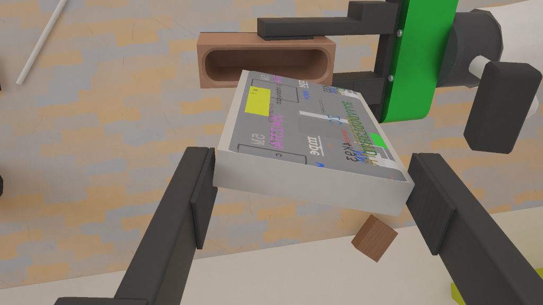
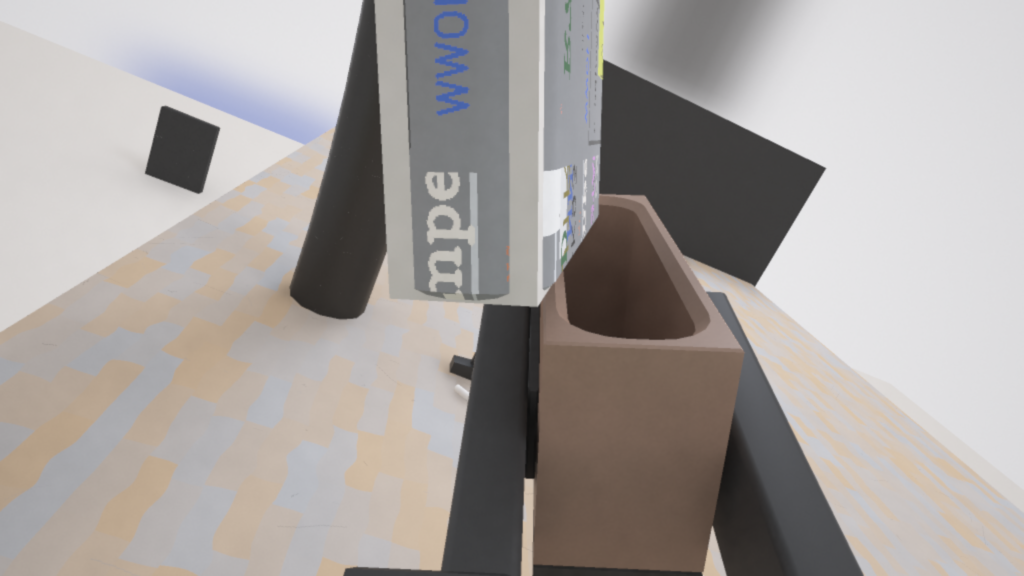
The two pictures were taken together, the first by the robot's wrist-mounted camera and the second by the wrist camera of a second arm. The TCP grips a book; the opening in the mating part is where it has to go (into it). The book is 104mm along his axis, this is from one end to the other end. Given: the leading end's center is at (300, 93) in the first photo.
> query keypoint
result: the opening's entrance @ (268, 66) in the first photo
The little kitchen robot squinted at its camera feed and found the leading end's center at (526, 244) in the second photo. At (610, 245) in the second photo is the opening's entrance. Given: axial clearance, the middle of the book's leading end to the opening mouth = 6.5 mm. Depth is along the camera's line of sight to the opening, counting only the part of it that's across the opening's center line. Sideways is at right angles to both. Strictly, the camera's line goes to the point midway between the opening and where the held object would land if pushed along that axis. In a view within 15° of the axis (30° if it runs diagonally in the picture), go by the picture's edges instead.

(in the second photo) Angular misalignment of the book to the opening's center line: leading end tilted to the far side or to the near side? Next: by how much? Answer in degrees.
Near side, 8.6 degrees

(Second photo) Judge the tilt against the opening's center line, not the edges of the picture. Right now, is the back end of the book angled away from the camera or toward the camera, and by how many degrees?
Away from the camera, 8.6 degrees

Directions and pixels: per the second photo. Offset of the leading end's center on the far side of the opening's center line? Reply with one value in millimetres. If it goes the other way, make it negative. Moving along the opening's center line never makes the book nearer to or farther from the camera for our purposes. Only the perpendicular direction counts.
-22.3

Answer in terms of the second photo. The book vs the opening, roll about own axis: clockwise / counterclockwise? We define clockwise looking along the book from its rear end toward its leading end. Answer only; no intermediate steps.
Clockwise

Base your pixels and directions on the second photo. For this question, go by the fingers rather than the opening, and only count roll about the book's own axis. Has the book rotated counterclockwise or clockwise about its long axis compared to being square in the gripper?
Clockwise

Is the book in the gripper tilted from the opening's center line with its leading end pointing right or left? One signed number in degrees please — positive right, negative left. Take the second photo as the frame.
2.4

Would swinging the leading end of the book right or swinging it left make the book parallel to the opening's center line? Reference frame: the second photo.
Left
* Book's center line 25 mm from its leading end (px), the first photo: (302, 108)
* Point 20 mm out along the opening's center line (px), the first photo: (272, 74)
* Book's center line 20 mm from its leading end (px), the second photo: (527, 127)
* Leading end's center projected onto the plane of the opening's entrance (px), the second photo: (525, 279)
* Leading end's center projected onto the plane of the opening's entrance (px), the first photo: (298, 90)

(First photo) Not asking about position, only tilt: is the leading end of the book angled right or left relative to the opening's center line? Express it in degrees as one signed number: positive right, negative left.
8.4

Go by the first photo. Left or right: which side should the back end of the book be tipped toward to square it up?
Right
